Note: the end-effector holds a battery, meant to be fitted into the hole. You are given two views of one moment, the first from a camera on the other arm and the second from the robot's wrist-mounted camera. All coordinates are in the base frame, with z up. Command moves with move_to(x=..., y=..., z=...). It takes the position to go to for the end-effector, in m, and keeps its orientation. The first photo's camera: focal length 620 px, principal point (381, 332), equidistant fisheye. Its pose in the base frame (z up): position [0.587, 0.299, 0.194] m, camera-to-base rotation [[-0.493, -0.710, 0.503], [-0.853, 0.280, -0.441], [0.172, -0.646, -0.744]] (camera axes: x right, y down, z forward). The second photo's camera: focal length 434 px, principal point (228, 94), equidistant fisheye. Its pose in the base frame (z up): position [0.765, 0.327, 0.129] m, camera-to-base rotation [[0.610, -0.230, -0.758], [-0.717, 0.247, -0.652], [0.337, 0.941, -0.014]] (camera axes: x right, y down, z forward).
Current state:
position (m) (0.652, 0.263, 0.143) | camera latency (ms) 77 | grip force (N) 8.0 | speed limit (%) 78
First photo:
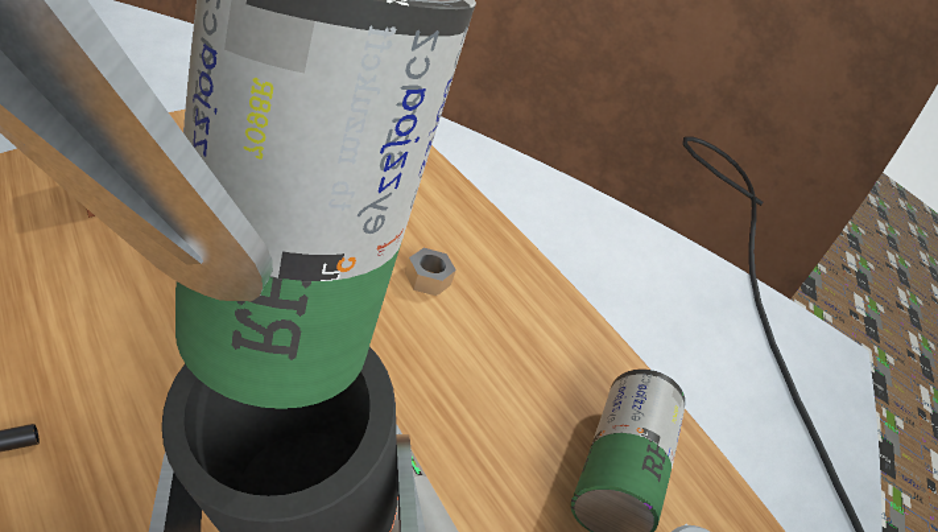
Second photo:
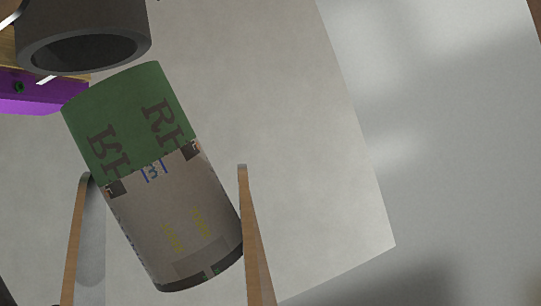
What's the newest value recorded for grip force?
8.0 N

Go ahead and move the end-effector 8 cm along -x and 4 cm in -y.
move_to(x=0.572, y=0.223, z=0.143)
